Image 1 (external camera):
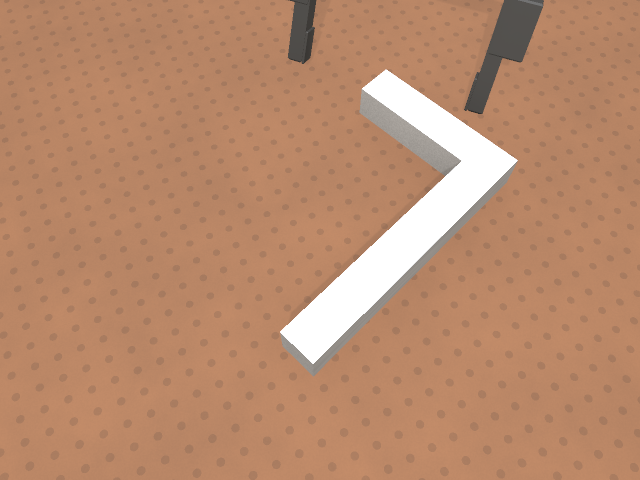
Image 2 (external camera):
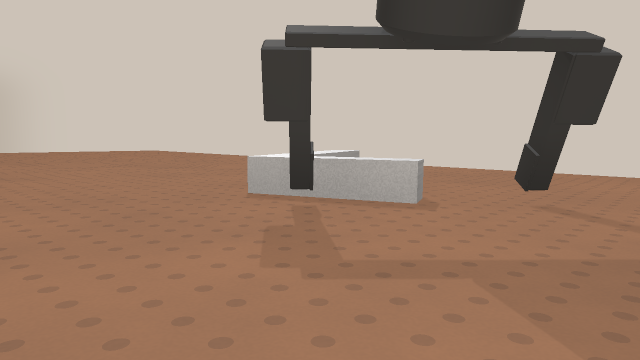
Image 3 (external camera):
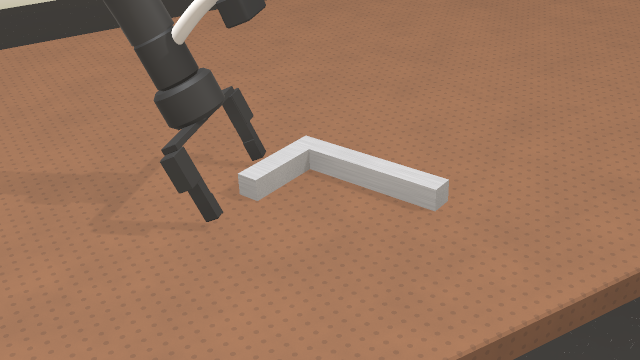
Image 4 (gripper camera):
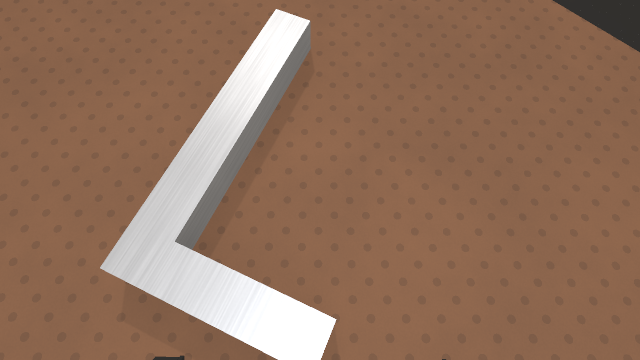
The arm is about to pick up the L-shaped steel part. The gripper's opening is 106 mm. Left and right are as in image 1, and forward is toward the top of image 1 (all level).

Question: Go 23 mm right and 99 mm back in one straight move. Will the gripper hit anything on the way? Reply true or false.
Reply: true
